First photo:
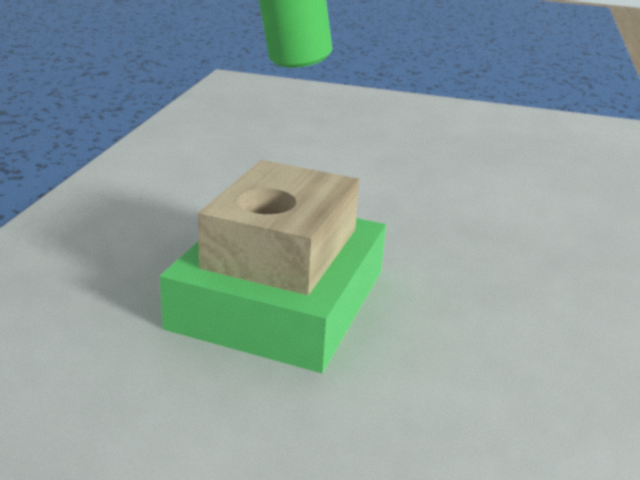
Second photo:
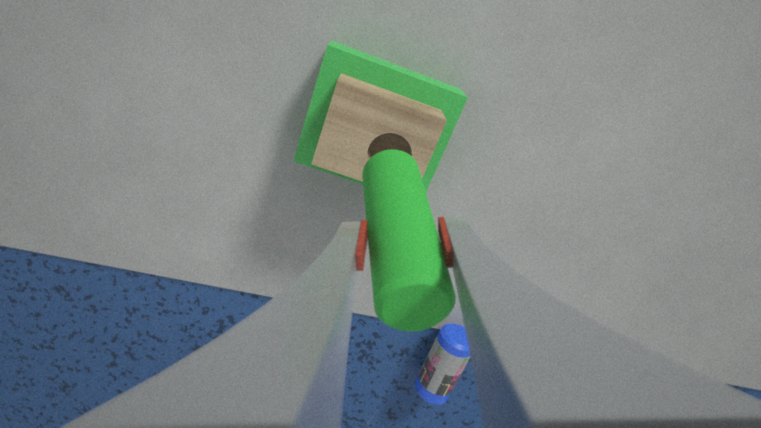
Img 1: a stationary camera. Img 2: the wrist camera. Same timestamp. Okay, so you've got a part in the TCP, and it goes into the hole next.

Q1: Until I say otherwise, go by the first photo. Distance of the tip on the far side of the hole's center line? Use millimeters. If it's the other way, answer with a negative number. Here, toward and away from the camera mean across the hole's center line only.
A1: 0

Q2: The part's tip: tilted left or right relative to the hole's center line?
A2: right

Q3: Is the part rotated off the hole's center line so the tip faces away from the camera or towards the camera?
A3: away

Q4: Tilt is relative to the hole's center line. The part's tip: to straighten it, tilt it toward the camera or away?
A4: Toward, by 4°.
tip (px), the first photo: [301, 58]
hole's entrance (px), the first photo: [266, 200]
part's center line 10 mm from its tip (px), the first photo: [295, 22]
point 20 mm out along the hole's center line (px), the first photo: [267, 139]
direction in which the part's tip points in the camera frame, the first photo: [0.13, 0.83, 0.54]
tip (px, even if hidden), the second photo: [390, 172]
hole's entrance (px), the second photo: [389, 154]
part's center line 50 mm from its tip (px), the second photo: [412, 288]
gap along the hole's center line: 44 mm
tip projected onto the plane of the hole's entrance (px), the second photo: [387, 133]
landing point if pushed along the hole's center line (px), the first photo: [295, 201]

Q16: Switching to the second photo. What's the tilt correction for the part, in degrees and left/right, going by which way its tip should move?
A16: 4° right
